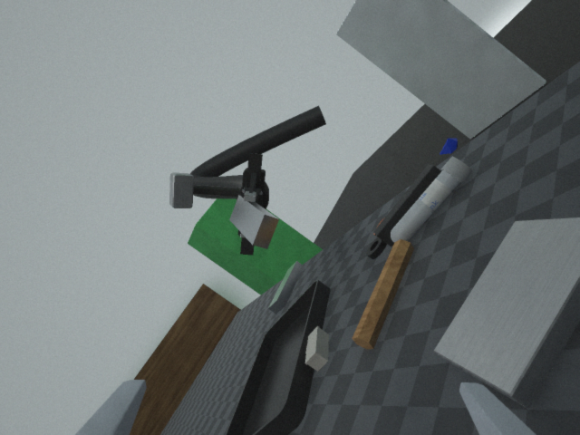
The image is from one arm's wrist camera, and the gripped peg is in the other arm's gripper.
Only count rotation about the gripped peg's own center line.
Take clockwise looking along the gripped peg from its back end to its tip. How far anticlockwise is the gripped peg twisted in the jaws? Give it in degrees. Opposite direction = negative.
+16

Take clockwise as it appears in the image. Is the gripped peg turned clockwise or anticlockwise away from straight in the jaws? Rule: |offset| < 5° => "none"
Clockwise

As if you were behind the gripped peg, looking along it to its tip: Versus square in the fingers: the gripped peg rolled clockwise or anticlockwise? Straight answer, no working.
Anticlockwise
